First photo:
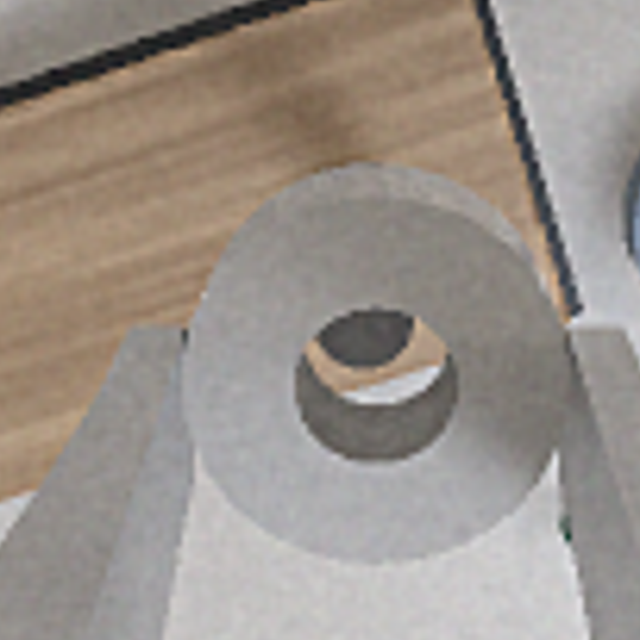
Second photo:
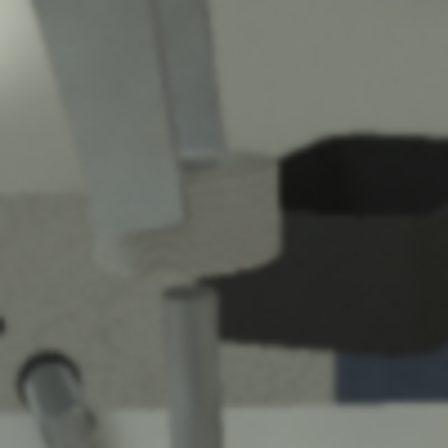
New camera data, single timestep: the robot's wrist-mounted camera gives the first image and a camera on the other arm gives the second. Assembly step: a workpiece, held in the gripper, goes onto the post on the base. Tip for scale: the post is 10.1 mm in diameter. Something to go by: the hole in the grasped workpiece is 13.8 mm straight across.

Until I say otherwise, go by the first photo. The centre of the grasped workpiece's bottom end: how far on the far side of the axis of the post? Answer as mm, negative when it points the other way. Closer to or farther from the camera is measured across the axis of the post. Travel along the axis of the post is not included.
-1
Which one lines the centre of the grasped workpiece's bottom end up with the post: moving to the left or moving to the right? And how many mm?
Left, 1 mm
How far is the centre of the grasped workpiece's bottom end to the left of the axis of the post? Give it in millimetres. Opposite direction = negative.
-1
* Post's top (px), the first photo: (363, 321)
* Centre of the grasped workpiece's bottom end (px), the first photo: (376, 335)
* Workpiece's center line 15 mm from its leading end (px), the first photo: (376, 384)
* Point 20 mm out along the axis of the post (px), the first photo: (361, 382)
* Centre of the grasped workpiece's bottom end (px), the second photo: (187, 254)
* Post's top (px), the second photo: (188, 292)
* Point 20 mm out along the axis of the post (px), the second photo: (182, 182)
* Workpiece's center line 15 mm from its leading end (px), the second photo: (183, 171)
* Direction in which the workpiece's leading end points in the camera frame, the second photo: [0.02, 0.93, 0.37]
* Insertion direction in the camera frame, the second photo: [0.02, 0.93, 0.37]
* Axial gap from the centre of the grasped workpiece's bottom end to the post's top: 7 mm
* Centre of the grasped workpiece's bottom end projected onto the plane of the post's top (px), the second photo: (190, 294)
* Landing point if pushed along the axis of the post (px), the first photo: (376, 315)
